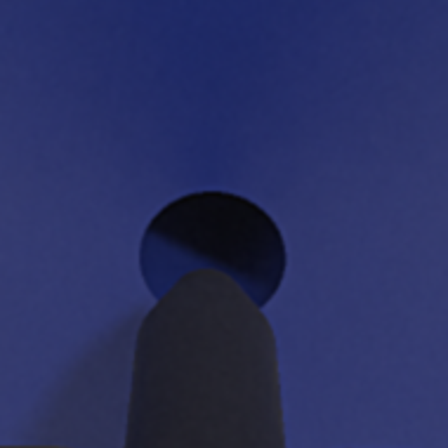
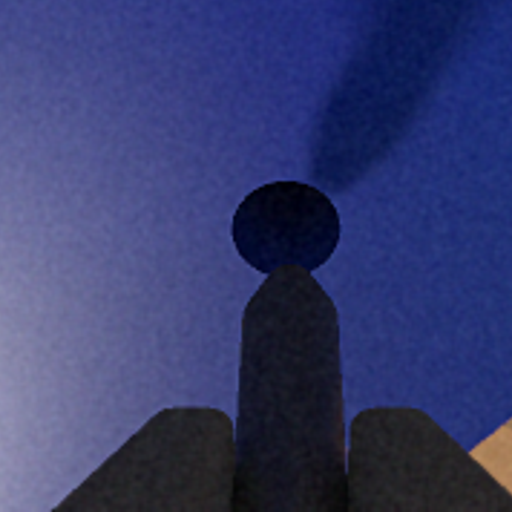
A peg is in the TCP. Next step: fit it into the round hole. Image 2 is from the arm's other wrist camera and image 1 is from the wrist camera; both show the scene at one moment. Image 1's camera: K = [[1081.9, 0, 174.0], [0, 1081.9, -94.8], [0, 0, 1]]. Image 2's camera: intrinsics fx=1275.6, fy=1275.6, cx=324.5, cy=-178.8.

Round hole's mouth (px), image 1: (212, 258)
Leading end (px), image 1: (206, 301)
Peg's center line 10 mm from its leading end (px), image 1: (205, 394)
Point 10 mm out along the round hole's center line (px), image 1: (212, 336)
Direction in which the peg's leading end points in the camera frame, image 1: [0.03, -0.22, 0.98]
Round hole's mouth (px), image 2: (286, 229)
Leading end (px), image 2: (290, 287)
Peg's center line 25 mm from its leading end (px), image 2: (290, 473)
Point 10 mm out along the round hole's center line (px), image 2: (285, 286)
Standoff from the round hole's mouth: 8.1 mm
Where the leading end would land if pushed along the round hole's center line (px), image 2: (290, 241)
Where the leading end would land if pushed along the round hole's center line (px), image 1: (206, 242)

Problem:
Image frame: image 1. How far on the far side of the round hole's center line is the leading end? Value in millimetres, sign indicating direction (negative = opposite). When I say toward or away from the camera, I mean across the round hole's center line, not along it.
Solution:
-1.4

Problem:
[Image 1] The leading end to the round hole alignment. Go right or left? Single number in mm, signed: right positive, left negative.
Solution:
0.4
